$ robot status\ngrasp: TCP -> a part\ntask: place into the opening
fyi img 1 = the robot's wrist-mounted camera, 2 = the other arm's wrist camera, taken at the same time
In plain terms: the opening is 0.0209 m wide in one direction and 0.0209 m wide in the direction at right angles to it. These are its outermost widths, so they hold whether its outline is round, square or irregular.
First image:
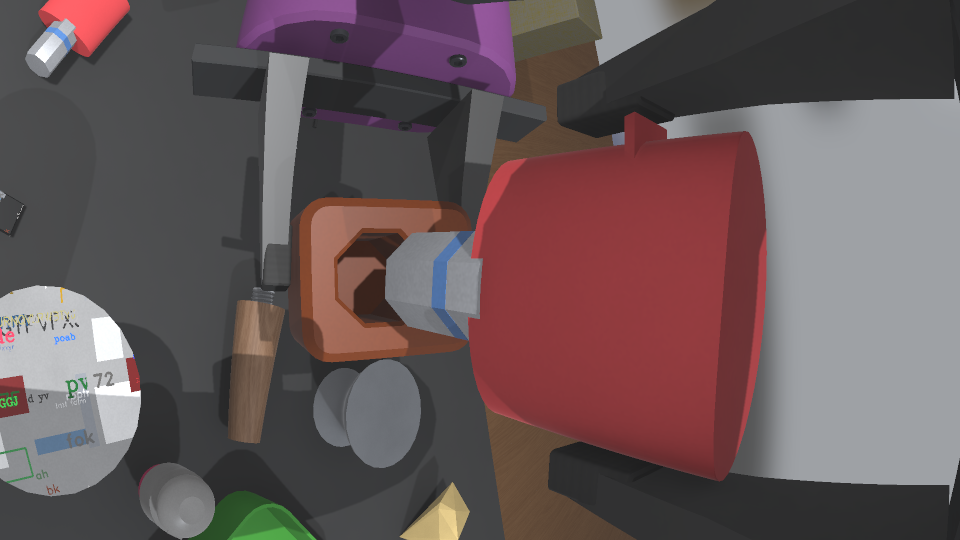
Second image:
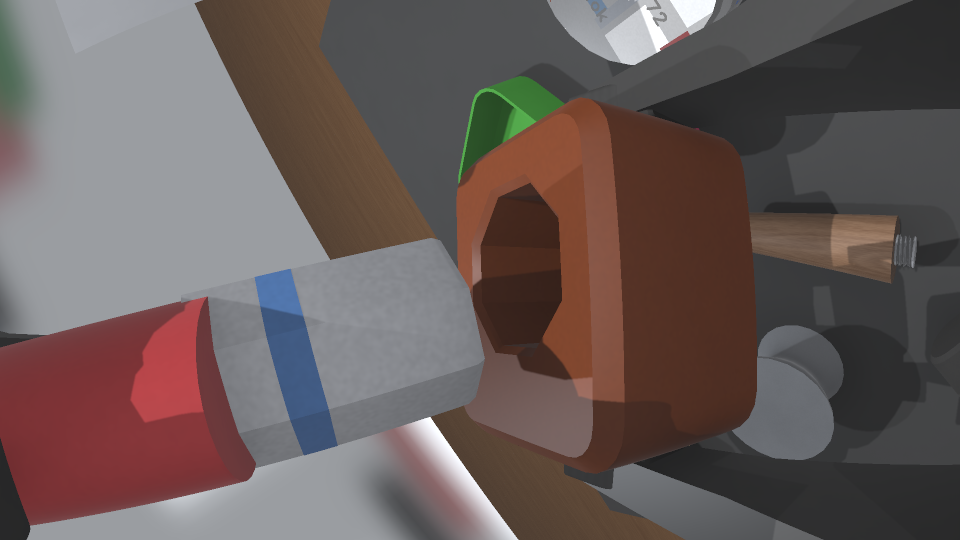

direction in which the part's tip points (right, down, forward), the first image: [-0.67, -0.04, 0.74]
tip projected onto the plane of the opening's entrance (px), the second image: (508, 316)
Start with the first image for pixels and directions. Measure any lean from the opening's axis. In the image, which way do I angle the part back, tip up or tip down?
Tip down
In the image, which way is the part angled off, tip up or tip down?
Tip up
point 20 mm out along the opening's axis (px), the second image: (358, 264)
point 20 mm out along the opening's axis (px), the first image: (413, 277)
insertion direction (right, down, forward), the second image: [0.90, 0.01, 0.44]
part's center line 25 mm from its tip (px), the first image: (501, 287)
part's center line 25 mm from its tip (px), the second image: (247, 371)
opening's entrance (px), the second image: (509, 267)
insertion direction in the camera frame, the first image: [-0.48, 0.02, 0.88]
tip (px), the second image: (446, 318)
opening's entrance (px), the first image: (382, 277)
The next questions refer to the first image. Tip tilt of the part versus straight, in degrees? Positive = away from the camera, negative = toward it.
-13°
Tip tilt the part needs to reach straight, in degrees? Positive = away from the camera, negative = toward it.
+13°
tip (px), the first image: (422, 279)
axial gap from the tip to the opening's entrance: 8.8 mm
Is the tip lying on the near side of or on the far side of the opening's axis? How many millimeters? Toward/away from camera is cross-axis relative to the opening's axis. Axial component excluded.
far side, 6.5 mm
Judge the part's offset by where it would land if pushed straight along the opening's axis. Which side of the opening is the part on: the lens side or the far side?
the far side
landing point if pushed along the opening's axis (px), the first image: (408, 279)
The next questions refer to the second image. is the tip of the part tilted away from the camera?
no
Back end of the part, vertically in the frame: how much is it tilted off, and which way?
13°, down
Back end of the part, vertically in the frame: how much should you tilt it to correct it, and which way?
13°, up
